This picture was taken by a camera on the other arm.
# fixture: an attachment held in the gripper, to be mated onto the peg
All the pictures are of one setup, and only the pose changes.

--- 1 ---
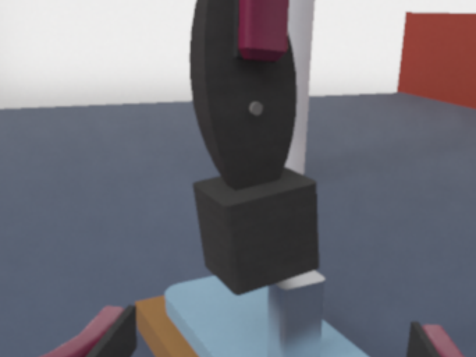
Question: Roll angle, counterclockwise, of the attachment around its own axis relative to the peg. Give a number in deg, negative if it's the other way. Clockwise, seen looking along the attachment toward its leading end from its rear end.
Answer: -0.1

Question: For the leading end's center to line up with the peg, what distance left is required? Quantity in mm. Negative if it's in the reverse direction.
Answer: -10.2

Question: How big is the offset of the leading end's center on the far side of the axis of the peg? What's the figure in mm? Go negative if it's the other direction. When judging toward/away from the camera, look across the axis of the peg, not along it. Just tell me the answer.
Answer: -3.2

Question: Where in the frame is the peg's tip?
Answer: (296, 277)

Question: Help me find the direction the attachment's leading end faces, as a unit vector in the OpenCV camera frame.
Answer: [0.07, 0.86, 0.50]

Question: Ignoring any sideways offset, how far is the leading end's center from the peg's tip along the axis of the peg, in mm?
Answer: 4.6 mm

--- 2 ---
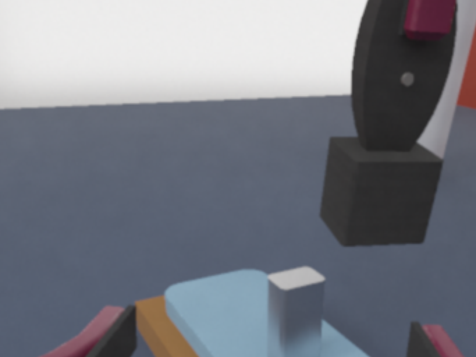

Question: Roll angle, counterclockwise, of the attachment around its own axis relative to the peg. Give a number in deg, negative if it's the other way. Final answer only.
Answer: -15.0

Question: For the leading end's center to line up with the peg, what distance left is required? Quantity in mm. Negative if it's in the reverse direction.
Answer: +20.9

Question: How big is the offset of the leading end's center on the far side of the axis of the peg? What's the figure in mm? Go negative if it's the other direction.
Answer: +15.3

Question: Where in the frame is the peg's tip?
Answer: (296, 277)

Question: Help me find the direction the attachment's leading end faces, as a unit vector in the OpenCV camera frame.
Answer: [-0.08, 0.85, 0.52]

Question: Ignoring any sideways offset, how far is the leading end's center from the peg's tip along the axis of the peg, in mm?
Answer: 10.7 mm

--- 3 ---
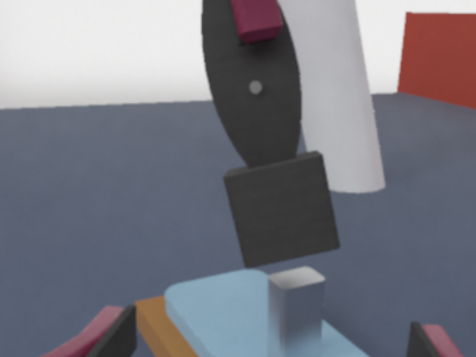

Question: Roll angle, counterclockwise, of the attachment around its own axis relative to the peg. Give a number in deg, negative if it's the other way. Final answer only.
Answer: -27.5

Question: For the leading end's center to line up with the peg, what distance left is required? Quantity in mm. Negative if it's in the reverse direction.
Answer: -1.7

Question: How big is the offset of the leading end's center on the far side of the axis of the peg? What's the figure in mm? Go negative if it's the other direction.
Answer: +0.8

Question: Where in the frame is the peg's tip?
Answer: (296, 277)

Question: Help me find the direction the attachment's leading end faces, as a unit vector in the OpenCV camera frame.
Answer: [0.21, 0.93, 0.30]

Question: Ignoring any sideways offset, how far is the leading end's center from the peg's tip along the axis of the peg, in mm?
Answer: 8.5 mm

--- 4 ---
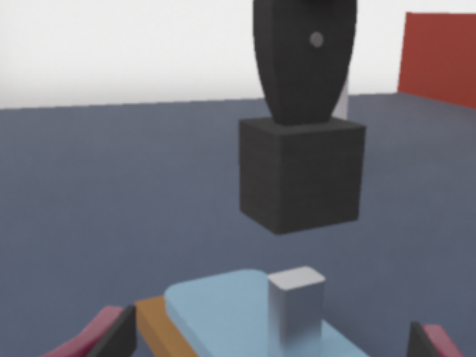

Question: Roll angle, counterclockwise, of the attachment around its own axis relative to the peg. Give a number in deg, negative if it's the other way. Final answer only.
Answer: 0.0

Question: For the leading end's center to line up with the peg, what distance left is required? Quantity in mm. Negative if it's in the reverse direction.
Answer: -0.1

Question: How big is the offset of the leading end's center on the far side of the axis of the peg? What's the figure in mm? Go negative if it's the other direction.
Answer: +0.1

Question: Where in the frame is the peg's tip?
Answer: (296, 277)

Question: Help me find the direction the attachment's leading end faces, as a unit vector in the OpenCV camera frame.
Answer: [-0.02, 0.89, 0.45]

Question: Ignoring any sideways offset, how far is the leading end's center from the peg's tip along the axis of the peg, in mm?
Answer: 19.1 mm

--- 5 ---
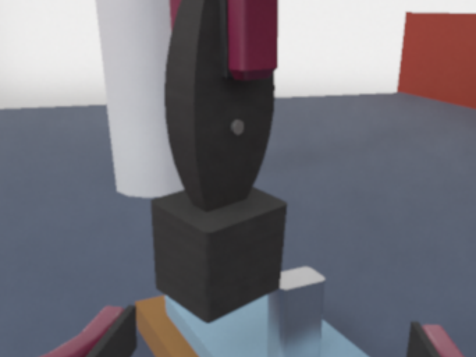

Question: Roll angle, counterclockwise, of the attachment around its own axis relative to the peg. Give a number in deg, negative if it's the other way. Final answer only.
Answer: +17.0

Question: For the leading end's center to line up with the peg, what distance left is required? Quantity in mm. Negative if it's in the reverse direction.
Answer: -21.7

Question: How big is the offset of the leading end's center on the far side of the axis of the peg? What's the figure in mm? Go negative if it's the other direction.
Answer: -12.7

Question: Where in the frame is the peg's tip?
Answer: (296, 277)

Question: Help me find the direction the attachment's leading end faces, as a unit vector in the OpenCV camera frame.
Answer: [-0.07, 0.84, 0.54]

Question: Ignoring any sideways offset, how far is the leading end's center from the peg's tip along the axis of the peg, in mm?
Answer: 3.0 mm

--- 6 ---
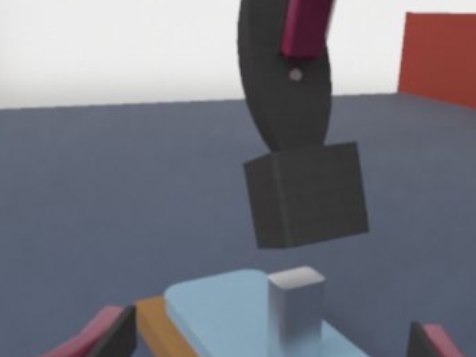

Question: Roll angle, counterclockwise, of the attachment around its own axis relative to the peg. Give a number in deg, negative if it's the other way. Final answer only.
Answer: -3.1

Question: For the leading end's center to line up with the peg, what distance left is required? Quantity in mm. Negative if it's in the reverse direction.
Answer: +4.2

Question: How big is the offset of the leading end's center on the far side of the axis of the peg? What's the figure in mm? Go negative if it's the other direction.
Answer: +2.7

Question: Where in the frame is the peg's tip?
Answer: (296, 277)

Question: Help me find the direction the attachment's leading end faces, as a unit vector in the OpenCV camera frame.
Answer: [0.17, 0.98, 0.15]

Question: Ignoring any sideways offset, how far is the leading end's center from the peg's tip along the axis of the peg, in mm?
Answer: 10.8 mm

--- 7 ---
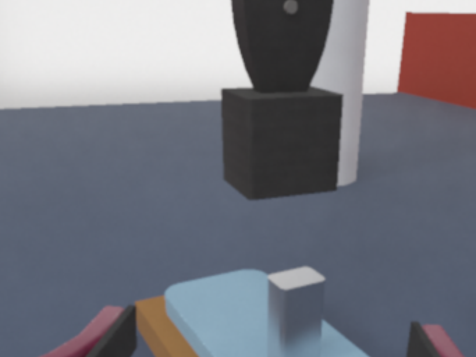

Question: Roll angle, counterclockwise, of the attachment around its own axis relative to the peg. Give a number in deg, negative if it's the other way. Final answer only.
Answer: -6.3

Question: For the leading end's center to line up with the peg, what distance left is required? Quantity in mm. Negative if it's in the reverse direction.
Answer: -5.7

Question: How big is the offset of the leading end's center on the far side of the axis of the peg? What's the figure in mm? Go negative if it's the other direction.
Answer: +6.0

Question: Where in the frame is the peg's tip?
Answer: (296, 277)

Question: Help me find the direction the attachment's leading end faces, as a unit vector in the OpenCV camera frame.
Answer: [-0.01, 0.89, 0.45]

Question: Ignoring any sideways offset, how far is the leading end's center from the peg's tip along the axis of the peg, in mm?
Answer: 25.9 mm

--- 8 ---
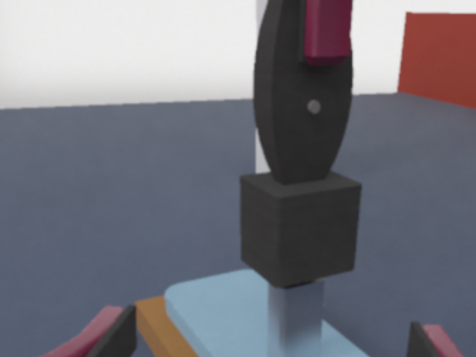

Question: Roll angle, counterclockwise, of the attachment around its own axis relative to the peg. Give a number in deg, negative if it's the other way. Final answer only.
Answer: 0.0

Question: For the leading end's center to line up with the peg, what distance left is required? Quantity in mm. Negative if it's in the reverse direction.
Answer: 0.0

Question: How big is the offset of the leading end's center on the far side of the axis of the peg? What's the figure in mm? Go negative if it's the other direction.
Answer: 0.0

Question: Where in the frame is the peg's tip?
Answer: (296, 277)

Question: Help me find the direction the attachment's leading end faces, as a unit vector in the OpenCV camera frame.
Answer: [-0.02, 0.89, 0.45]

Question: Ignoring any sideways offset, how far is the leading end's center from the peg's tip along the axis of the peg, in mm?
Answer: 4.2 mm
